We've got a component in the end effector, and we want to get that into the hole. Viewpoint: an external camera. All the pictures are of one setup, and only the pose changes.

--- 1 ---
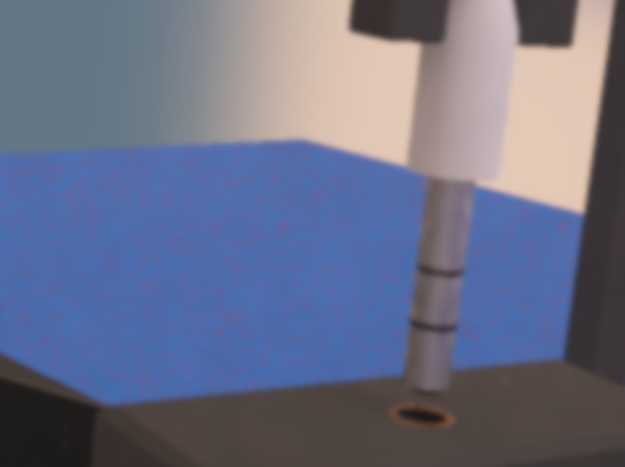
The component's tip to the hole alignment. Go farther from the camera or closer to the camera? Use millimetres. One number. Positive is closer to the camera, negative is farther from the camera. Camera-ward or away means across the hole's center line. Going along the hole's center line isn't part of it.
0

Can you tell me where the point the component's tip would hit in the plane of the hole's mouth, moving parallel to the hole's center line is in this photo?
x=421, y=416

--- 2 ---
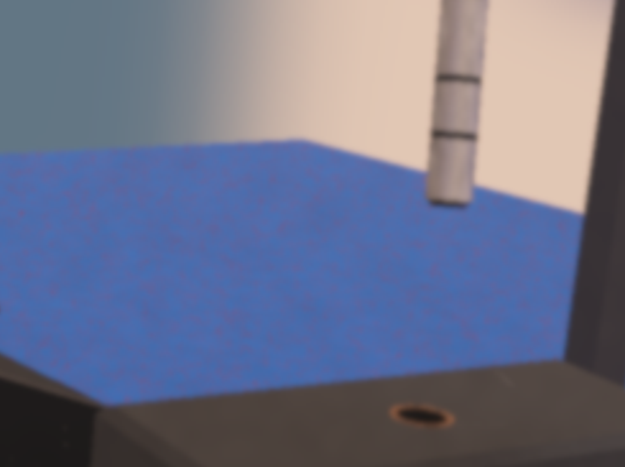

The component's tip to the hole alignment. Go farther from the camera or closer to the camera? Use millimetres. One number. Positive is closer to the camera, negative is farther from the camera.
2

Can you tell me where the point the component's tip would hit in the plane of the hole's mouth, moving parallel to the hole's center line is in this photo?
x=422, y=410

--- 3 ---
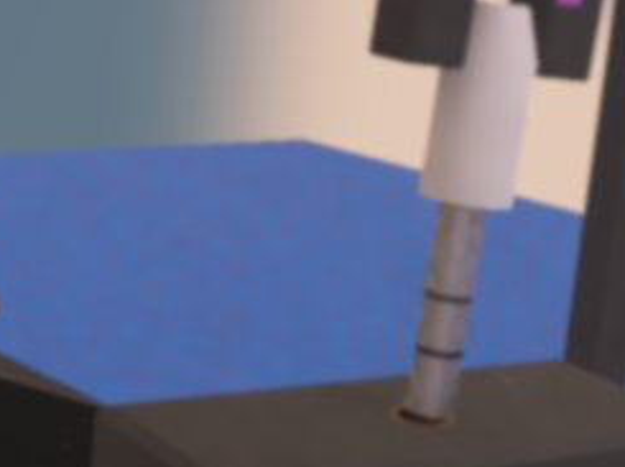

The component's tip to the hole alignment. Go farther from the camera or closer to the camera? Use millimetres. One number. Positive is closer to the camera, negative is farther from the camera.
-1

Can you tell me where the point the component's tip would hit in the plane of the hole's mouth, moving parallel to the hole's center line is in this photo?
x=427, y=418
